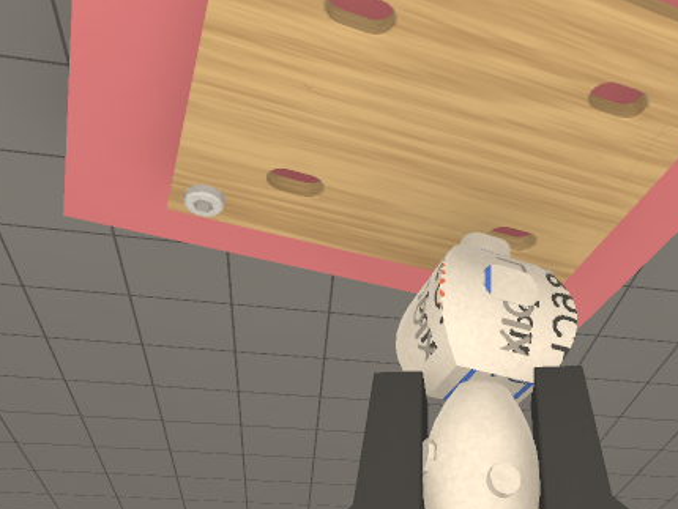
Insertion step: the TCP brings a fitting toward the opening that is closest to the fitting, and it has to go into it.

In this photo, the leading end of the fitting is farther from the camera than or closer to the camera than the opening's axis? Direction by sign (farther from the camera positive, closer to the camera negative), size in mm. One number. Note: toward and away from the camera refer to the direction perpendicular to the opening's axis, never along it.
-2.2

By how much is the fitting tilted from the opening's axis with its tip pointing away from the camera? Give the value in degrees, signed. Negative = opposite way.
0

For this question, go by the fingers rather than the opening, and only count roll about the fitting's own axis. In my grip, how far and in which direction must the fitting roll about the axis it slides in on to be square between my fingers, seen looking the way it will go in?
26° counterclockwise

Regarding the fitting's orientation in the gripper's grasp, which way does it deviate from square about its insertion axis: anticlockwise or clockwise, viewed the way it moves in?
Clockwise

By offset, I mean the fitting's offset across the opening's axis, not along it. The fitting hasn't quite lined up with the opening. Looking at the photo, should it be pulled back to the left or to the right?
It should be pulled back to the right.

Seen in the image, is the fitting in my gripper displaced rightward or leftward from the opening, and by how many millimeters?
Leftward, 4.8 mm

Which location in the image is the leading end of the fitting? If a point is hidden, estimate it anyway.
(485, 243)

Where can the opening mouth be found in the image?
(512, 239)

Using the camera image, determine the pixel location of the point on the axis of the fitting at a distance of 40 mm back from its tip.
(482, 457)

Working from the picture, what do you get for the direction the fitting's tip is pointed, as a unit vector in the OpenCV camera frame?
[0.02, -0.82, 0.57]

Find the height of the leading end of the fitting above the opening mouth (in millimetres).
2.3 mm

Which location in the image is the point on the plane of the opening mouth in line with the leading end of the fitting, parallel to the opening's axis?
(485, 233)

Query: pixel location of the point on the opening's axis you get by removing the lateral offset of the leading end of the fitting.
(512, 249)

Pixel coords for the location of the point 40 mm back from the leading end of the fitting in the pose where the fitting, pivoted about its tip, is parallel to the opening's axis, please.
(494, 456)
